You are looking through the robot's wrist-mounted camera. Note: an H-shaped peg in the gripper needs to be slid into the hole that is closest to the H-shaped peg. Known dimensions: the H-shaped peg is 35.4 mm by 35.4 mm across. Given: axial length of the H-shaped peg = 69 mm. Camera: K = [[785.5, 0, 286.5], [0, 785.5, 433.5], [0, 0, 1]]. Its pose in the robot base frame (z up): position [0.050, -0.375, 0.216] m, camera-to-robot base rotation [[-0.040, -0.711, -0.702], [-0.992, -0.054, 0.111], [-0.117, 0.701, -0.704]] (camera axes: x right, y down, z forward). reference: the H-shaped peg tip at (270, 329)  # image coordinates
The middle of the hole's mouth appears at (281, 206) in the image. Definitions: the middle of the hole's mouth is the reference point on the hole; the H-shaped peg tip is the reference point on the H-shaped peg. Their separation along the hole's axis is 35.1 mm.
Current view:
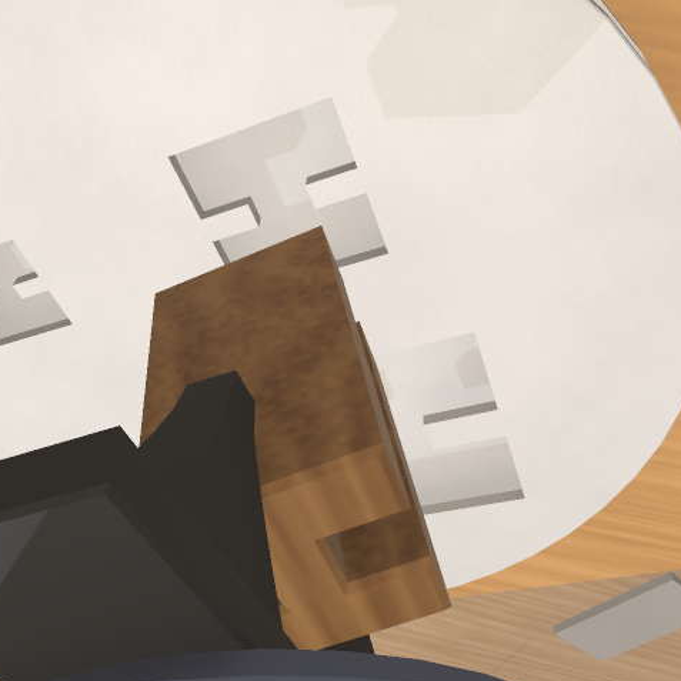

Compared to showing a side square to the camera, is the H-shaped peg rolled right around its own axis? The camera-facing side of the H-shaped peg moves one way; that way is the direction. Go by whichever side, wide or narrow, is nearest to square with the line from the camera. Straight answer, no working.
no

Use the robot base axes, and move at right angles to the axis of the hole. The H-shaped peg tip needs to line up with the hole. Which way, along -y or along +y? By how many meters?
+y, 0.0017 m

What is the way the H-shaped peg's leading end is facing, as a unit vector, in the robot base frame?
[-0.11, 0.20, -0.97]

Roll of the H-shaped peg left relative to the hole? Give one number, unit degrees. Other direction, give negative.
-1

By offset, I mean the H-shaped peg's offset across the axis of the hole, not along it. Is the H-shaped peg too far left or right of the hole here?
right

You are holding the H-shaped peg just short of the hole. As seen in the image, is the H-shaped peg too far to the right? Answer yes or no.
Yes

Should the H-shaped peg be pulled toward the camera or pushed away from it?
pulled

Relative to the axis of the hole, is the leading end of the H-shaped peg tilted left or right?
left

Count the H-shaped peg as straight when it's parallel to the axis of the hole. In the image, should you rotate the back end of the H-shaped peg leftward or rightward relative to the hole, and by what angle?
Leftward, 10°

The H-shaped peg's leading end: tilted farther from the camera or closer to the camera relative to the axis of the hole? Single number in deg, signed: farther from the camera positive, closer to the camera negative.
9

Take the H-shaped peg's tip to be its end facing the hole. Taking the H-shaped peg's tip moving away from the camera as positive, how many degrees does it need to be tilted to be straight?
-9°

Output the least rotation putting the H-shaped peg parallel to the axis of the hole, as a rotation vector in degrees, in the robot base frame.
[-12, -6, 0]

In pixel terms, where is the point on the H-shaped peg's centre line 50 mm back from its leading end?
(291, 489)

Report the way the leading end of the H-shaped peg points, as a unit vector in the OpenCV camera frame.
[-0.08, -0.62, 0.78]

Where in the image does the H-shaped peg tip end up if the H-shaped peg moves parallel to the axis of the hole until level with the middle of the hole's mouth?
(290, 240)
